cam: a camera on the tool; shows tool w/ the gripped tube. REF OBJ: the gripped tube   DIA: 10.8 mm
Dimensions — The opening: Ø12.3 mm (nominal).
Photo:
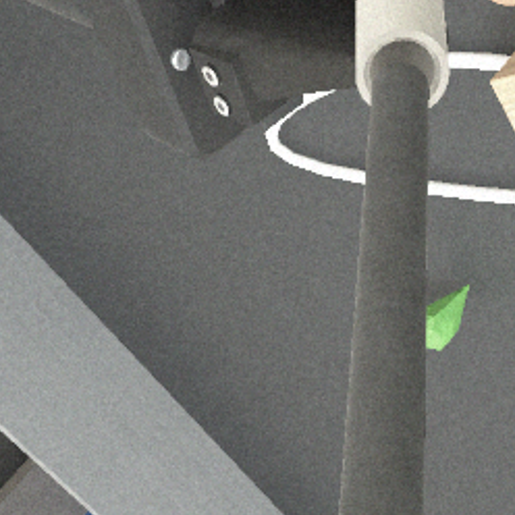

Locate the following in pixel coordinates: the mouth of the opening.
(402, 74)

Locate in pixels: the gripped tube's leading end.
(400, 89)

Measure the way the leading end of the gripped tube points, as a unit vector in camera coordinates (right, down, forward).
[0.05, -0.80, 0.59]

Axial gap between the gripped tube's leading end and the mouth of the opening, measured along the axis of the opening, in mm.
2.3 mm

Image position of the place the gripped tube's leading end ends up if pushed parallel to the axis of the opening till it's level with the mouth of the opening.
(400, 83)

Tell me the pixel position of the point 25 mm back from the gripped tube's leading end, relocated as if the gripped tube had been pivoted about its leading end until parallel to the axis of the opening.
(403, 171)

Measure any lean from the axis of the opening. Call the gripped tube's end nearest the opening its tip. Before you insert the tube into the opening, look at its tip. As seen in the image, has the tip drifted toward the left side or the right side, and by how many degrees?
The right side, 3 degrees

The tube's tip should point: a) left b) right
a

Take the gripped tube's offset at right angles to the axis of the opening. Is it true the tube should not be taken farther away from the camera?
Yes

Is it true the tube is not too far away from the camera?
No

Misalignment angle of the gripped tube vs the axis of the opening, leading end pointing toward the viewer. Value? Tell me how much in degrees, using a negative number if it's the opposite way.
0
